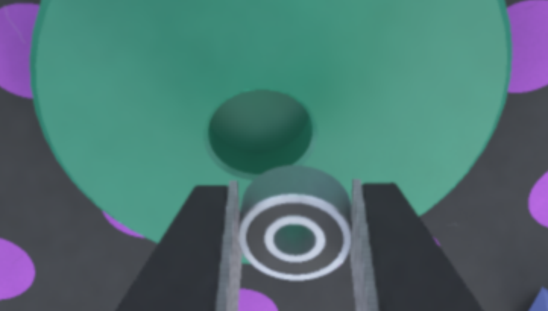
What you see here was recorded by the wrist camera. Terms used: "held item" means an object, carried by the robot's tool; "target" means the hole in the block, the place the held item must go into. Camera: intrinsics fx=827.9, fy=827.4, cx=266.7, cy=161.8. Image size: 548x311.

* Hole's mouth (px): (260, 136)
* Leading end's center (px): (296, 209)
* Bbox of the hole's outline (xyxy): [208, 92, 313, 176]
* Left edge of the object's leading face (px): (241, 210)
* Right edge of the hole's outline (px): (313, 131)
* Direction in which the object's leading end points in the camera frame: [0.06, -0.60, 0.80]
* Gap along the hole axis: 17.4 mm
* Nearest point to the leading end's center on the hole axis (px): (264, 193)
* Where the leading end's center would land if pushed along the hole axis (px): (289, 151)
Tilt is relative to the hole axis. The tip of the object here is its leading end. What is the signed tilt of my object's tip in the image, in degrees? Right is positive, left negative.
6.0°
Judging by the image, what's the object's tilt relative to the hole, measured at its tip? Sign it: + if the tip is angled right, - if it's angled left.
6.0°
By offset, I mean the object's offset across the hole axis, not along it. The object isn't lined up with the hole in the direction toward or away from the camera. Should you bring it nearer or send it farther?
Nearer
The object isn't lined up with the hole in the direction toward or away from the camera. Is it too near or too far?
Too far
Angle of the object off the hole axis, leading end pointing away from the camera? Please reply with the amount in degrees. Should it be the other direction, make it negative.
1.5
